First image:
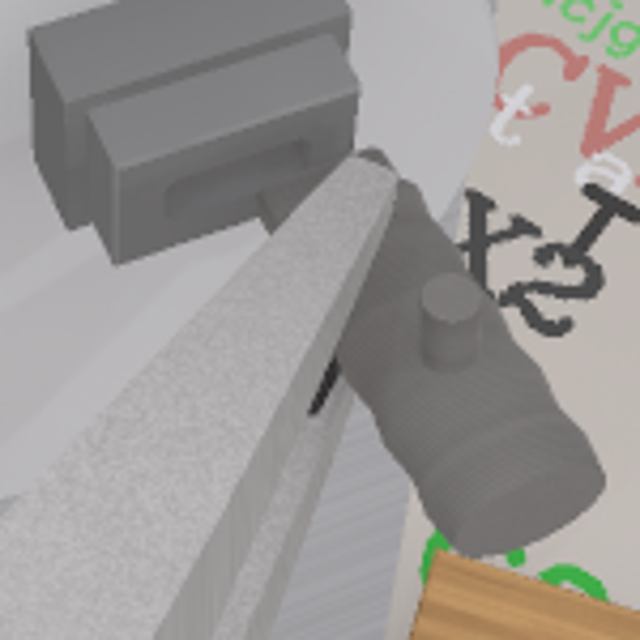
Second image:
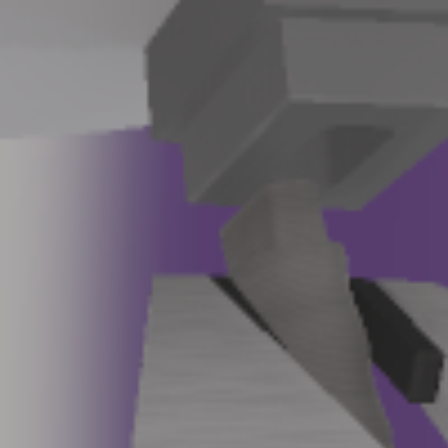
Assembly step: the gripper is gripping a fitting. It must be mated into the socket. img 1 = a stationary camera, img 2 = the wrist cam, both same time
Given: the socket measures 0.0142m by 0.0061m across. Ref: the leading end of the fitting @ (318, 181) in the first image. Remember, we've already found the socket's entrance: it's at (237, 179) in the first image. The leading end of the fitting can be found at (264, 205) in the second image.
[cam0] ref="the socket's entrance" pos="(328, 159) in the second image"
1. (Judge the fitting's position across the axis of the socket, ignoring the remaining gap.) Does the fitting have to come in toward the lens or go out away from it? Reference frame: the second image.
in
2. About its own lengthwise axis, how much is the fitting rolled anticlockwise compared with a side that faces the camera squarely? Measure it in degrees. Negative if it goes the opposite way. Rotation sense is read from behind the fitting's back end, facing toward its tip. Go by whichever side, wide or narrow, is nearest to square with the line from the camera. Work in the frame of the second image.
-23
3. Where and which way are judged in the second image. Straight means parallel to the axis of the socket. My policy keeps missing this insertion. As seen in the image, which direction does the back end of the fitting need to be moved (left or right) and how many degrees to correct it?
Left, 7 degrees
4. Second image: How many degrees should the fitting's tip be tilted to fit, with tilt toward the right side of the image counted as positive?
7°
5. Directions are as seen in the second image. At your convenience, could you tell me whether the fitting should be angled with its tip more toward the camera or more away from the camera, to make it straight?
Away
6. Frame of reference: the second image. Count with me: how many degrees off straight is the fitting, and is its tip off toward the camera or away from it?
3 degrees, toward the camera.
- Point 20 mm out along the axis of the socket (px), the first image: (332, 358)
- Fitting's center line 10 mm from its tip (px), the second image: (291, 319)
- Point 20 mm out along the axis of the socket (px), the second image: (354, 401)
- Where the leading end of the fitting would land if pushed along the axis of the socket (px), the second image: (262, 190)
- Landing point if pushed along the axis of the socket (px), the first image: (312, 170)
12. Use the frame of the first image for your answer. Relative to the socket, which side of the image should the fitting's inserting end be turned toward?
Right
